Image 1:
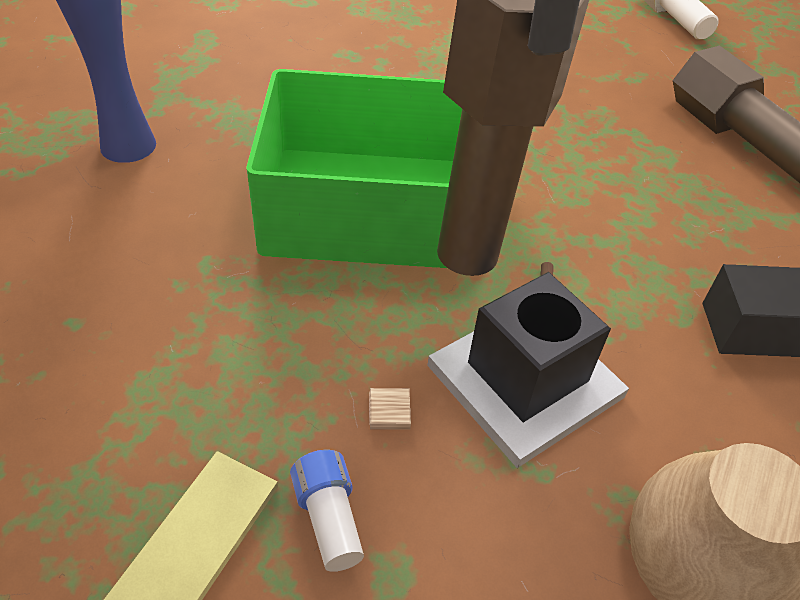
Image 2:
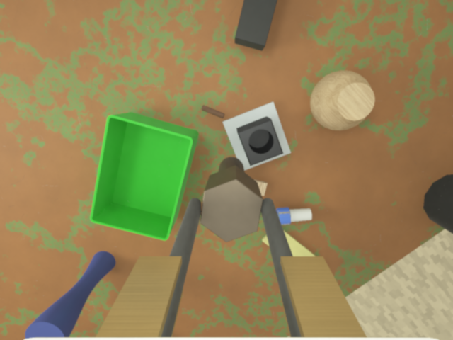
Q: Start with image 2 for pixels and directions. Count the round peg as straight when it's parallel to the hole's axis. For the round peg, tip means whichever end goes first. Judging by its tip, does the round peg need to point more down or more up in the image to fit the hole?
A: up

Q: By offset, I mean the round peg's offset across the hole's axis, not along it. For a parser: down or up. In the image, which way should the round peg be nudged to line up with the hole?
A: up

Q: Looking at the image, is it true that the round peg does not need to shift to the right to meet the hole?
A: No
